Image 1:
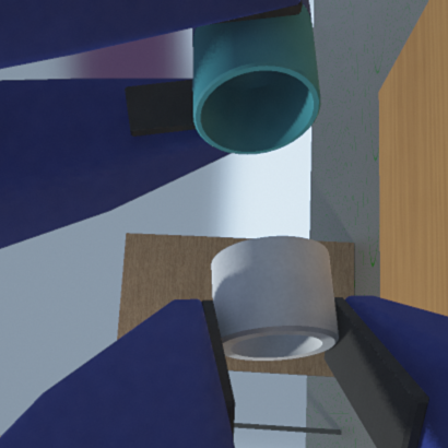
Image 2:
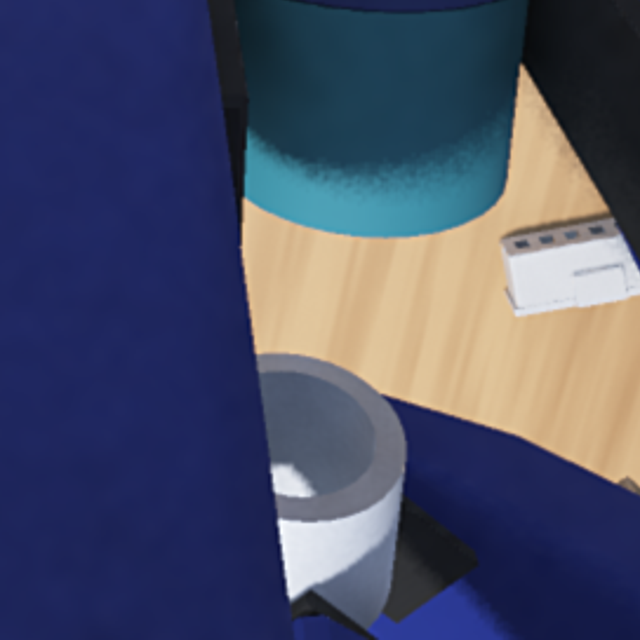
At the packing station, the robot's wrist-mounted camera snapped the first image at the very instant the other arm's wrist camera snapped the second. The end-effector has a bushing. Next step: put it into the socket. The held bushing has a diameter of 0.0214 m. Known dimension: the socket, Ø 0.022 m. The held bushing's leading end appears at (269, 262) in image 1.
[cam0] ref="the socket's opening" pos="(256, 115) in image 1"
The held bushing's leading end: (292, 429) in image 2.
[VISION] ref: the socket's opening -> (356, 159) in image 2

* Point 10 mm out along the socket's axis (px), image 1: (258, 158)
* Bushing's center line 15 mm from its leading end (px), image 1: (274, 340)
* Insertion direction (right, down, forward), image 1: [0.00, -0.95, 0.31]
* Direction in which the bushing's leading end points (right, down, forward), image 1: [-0.01, -0.96, 0.30]
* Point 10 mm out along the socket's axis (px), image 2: (349, 259)
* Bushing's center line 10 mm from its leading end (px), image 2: (285, 510)
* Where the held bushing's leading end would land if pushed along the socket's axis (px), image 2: (306, 150)
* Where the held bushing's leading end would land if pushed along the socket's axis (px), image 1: (260, 130)

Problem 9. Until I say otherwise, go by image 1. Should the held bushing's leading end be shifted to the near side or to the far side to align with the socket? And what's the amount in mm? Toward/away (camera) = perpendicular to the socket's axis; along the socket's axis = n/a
Near side, 4.3 mm

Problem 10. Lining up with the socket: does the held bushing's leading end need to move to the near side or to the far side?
Near side

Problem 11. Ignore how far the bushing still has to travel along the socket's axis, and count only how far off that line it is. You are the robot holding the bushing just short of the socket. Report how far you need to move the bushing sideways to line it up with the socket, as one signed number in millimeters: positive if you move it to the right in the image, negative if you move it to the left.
-0.7 mm

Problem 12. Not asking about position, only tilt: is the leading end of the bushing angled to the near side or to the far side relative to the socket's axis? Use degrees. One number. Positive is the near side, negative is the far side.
1
